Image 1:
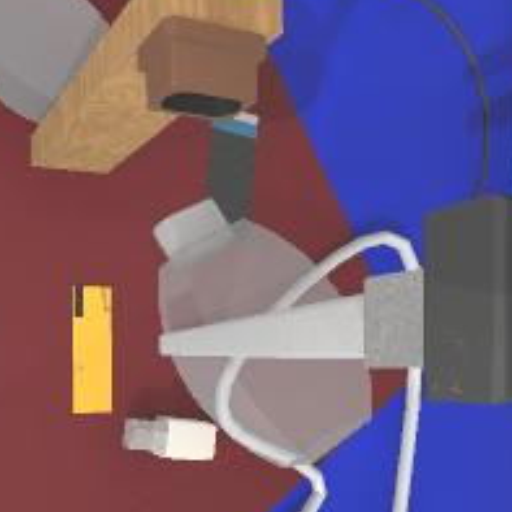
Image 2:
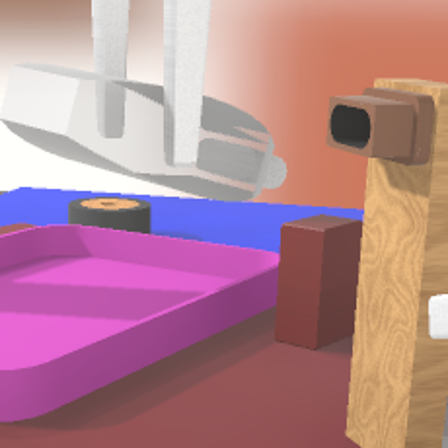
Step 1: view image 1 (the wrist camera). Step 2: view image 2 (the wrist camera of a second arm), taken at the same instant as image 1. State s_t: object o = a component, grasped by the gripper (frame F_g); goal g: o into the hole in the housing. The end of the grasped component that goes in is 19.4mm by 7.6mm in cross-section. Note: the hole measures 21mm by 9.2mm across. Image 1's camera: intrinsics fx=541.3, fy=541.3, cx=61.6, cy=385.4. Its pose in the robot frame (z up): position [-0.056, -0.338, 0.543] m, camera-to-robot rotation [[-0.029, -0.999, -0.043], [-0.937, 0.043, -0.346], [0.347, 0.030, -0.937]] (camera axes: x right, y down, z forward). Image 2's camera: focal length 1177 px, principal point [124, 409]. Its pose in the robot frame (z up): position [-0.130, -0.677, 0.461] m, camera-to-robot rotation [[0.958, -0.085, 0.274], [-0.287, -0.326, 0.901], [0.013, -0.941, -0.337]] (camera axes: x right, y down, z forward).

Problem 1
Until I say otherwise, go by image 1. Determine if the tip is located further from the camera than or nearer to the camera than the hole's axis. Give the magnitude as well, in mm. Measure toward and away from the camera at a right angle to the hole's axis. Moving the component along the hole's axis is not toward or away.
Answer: 7.9 mm further
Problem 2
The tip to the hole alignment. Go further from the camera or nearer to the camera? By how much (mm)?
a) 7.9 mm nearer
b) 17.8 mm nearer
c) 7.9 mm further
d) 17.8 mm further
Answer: a
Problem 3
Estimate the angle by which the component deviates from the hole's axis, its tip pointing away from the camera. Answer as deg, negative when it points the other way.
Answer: 0
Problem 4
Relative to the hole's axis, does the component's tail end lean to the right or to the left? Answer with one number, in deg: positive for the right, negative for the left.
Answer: 30
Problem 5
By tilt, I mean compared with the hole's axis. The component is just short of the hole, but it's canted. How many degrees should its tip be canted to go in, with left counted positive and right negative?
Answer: -30°
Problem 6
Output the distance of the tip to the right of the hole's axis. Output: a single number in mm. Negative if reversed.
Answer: -5.1
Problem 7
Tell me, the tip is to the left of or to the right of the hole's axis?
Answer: left
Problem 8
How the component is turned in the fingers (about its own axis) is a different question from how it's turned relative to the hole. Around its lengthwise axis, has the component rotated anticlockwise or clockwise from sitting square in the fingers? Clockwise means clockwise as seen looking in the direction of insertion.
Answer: anticlockwise
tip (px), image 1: [182, 215]
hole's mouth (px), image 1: [201, 105]
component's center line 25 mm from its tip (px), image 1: [234, 296]
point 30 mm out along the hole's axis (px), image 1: [204, 231]
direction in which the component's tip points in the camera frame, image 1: [-0.51, -0.86, 0.09]
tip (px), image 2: [256, 169]
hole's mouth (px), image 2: [349, 126]
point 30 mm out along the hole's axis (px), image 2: [233, 128]
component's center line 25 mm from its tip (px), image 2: [185, 146]
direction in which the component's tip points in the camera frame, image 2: [0.71, 0.06, 0.70]
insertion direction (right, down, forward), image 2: [0.96, -0.09, 0.27]
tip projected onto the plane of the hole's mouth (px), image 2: [347, 166]
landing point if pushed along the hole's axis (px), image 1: [180, 122]
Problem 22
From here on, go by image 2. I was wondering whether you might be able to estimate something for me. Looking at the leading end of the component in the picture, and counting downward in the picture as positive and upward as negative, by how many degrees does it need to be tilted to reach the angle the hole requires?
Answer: -13°
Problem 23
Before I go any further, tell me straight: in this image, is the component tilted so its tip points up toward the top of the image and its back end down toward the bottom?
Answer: No
